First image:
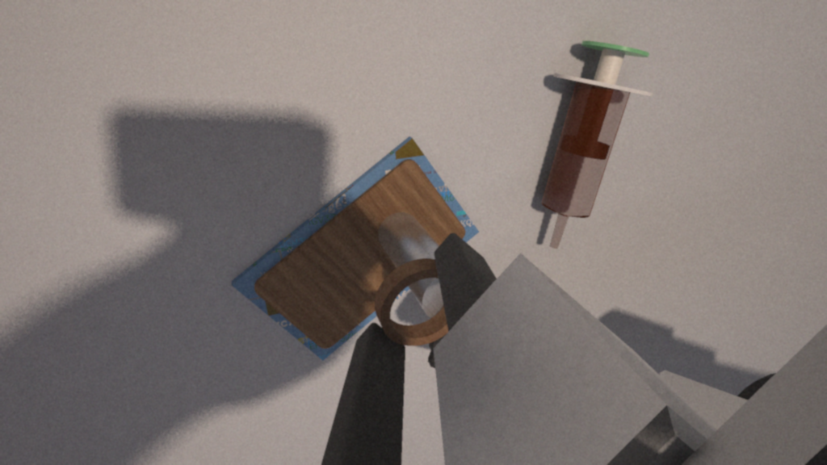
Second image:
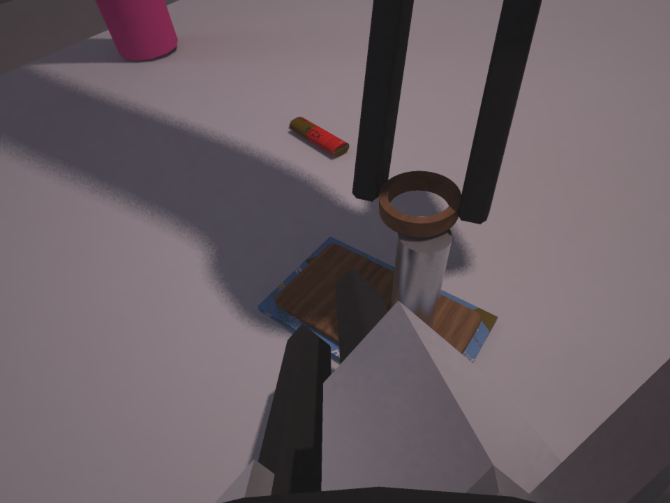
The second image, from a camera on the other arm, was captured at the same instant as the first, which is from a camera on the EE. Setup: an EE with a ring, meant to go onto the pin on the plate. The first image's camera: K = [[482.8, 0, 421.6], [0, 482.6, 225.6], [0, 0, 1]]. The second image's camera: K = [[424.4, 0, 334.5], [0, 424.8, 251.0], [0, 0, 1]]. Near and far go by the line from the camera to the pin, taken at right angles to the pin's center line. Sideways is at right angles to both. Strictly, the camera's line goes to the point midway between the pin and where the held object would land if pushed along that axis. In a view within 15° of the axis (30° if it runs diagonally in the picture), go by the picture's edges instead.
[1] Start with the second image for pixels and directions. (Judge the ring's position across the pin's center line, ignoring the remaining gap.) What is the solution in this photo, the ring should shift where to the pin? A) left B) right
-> B
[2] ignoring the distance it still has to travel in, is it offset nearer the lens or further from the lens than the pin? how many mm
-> further from the lens, 11.6 mm
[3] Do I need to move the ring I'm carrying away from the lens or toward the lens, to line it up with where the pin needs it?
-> I need to move it toward the lens.
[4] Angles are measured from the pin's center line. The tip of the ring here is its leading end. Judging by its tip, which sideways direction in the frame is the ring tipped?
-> Right
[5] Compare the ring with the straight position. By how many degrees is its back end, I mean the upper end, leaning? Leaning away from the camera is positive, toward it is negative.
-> -2.0°
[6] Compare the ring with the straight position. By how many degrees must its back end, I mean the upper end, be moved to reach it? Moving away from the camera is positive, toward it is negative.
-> +2.0°
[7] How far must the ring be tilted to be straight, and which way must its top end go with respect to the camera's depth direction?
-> 2.0 degrees, top end away from the camera
